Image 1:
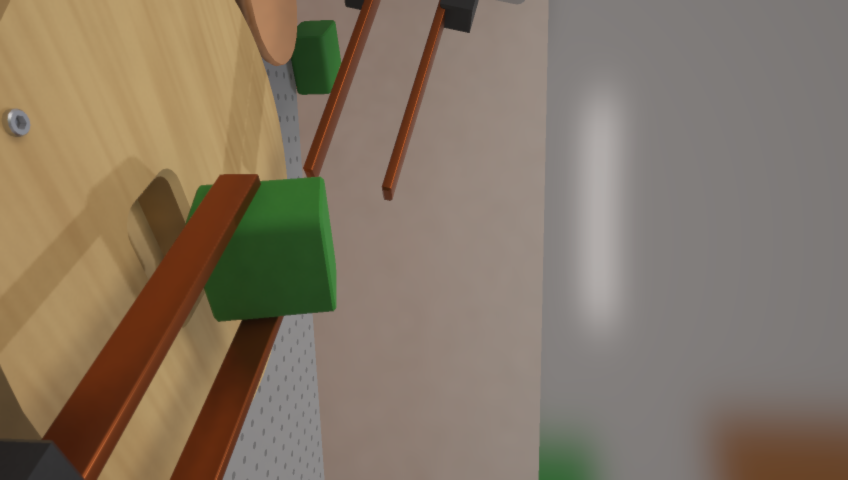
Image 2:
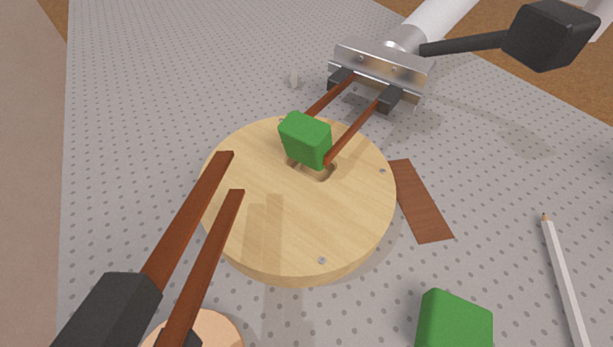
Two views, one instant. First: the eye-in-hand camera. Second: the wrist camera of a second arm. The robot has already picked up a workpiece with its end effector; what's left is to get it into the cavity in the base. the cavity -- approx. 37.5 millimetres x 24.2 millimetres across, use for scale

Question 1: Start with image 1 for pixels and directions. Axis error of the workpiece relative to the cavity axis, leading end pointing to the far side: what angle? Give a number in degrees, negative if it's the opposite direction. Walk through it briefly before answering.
If it were straight, the workpiece would be seen about 63° from end-on
It's seen about 74° from end-on
Its rear end leans 74 - 63 = 11° to the far side, so its leading end points to the near side
=> -11
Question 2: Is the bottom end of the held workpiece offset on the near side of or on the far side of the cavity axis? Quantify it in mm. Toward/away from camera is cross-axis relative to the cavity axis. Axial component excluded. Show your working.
Image 1: leading end at (207,255), cavity at (174,250)
Image 2: leading end at (309,154), cavity at (310,162)
Let g be the gap along the axis, d the offset away from image 1's camera, and s the offset downward in image 1
s ≈ 1.3 mm
In image 1 it looks 8.3 mm out along the axis: 0.87 g + 0.5 d = 8.3
In image 2 it looks -1.1 mm across the axis (right is positive): -0.95 d - 0.3 s = -1.1
Solving: g = 9.1 mm, d = 0.7 mm
=> Far side, 0.7 mm
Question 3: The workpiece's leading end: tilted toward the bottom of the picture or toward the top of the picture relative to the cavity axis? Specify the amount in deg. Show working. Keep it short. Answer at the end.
Leading end at (207,255)
30 mm back along its center line: (318,246)
If it were straight, that would be at (314,255)
The difference has a component of 9.3 px toward the top of the picture
At about 3.66 px/mm, that's 9.3 / 3.66 = 2.5 mm
Its rear end leans asin(2.5 / 30) = 5° that way, so its leading end points toward the bottom of the picture
=> Down, 5 deg
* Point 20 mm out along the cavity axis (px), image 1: (244,250)
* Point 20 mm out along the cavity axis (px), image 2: (311,145)
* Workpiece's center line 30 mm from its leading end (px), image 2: (304,129)
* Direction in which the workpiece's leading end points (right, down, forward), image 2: [0.14, 0.51, 0.85]
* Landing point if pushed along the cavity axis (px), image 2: (309,161)
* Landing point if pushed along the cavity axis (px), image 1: (176,255)
